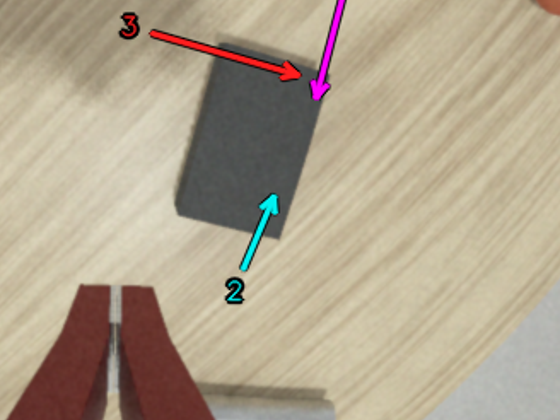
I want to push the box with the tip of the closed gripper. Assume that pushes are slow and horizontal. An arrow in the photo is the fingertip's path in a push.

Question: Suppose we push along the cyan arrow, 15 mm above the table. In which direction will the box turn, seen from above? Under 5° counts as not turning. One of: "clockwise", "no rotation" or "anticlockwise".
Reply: anticlockwise
